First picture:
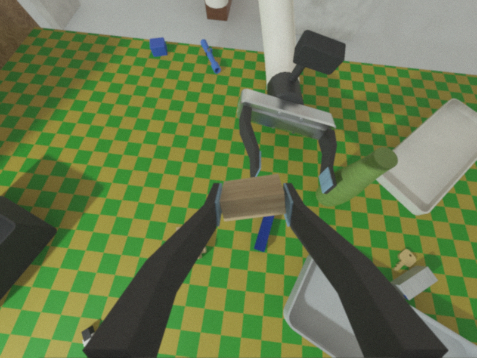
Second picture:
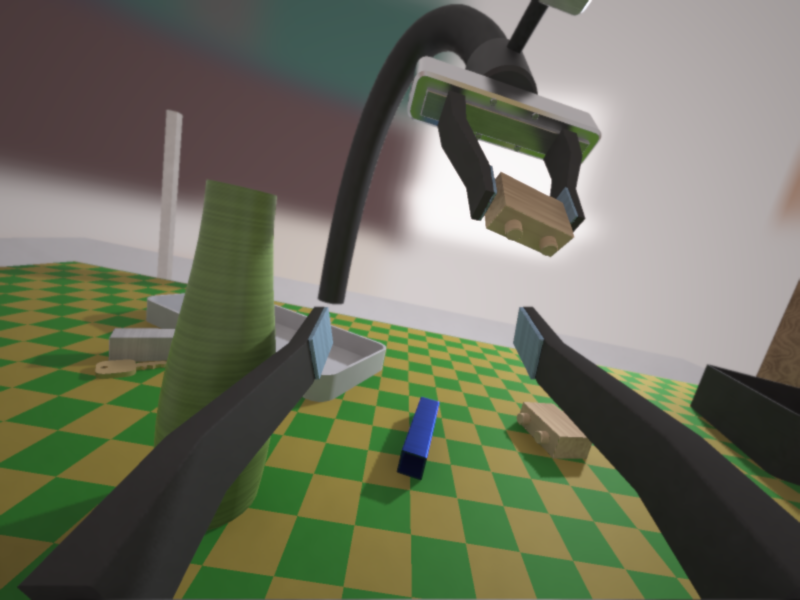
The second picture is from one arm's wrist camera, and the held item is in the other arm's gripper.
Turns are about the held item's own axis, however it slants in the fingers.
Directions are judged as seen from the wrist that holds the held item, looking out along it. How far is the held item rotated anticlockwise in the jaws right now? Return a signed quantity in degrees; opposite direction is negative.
9
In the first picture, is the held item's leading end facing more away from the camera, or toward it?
Away
